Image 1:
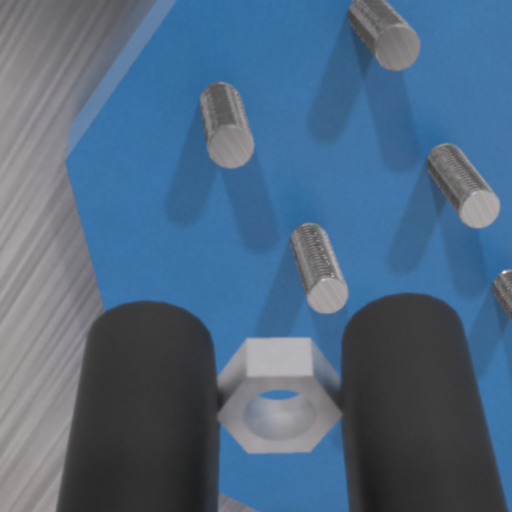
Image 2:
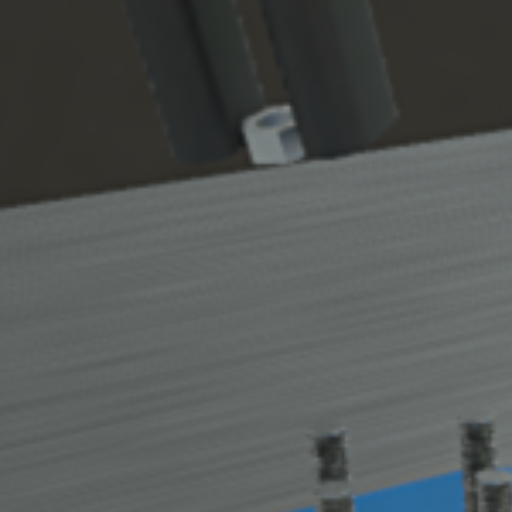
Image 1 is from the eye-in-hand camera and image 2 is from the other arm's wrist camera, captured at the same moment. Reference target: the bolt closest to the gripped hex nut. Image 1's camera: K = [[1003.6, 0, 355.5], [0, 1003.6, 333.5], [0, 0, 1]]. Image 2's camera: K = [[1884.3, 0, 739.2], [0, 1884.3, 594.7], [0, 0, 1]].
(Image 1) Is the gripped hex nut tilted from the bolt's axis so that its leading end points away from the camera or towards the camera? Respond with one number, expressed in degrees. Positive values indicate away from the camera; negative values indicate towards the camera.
-10
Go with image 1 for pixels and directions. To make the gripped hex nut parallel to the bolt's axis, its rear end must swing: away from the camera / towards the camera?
Towards
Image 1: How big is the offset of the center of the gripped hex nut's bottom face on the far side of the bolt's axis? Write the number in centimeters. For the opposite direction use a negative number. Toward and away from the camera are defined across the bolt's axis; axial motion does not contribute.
0.5
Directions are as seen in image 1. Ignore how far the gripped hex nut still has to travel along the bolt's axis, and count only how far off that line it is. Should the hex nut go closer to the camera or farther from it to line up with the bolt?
Closer
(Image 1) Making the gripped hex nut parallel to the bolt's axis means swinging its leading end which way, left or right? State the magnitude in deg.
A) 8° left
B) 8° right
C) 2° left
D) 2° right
A
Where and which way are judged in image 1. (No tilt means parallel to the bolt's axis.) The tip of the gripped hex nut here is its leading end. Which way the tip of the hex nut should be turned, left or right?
It should be turned to the left.
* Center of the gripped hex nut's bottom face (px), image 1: [278, 375]
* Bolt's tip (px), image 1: [231, 147]
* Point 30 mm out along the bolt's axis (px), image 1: [255, 249]
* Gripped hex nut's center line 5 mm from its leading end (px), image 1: [279, 415]
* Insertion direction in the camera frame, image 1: [-0.19, -0.50, 0.84]
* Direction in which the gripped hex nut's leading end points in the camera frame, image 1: [-0.08, -0.66, 0.74]
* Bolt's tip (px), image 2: [327, 427]
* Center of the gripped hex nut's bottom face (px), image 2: [286, 151]
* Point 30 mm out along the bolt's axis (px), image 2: [309, 247]
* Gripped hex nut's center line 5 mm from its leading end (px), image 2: [276, 119]
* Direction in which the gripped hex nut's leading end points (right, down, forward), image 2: [0.14, 0.81, 0.58]
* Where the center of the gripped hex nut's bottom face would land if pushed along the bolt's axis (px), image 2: [314, 438]
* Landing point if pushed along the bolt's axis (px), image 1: [235, 183]
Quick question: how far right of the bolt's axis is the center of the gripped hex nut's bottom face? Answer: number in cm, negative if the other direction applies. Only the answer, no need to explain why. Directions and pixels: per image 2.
-0.2
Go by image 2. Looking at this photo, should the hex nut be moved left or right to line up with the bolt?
It should be moved right.
